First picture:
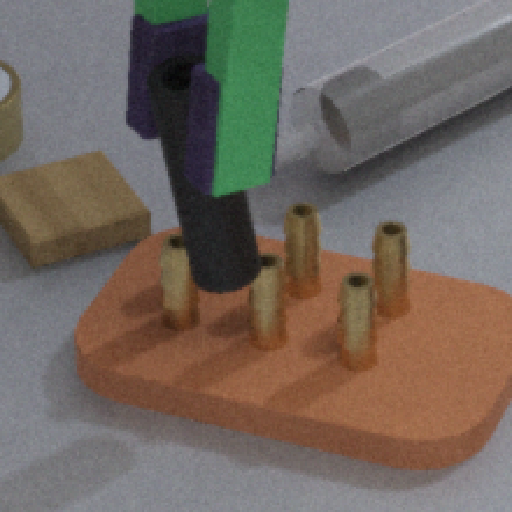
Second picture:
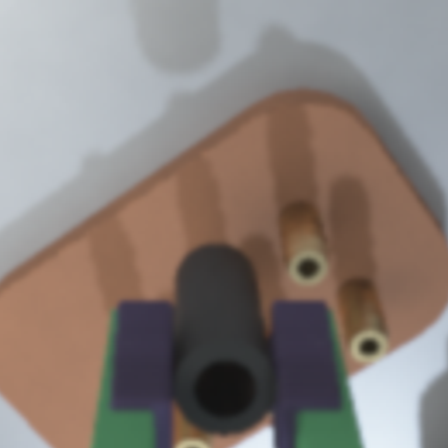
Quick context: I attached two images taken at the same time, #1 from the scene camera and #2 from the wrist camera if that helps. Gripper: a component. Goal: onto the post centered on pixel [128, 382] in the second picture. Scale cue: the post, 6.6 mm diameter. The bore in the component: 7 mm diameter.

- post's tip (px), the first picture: (358, 281)
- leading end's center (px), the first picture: (227, 271)
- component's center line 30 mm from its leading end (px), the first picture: (193, 125)
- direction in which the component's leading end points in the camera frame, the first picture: [0.17, 0.82, 0.55]
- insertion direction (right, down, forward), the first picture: [0.02, 0.88, 0.48]
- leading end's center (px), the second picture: (215, 281)
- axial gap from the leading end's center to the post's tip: 1.1 mm
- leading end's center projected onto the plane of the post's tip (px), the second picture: (215, 278)
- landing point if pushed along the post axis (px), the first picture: (227, 276)
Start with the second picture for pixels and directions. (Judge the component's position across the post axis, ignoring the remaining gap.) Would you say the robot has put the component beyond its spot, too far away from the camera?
No
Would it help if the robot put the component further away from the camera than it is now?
Yes
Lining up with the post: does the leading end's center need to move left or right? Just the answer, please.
left
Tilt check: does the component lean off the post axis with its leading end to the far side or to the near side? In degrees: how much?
far side, 10°
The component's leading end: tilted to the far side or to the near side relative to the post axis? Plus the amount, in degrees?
far side, 10°
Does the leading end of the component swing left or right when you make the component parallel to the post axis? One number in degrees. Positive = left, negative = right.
0
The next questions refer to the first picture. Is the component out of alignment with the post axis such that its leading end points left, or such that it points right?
right
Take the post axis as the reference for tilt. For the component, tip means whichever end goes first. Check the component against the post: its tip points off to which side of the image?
Right
